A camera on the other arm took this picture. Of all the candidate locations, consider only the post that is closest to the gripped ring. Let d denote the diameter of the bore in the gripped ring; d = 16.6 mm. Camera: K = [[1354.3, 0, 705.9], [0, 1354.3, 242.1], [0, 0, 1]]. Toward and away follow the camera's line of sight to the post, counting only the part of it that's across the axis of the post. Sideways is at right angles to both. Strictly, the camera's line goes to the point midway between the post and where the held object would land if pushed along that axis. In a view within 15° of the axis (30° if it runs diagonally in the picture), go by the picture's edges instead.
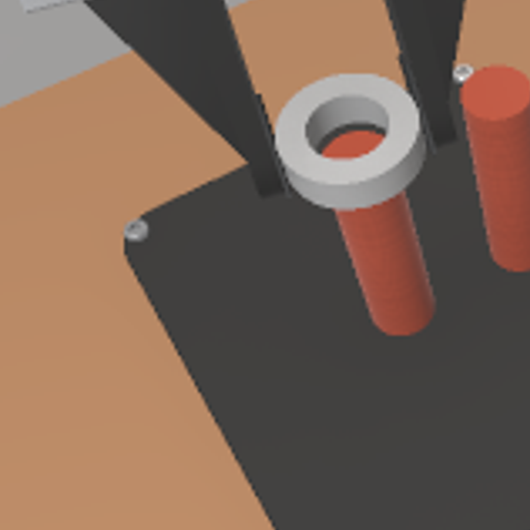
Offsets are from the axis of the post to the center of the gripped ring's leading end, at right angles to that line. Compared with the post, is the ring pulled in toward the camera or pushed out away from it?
Pulled in
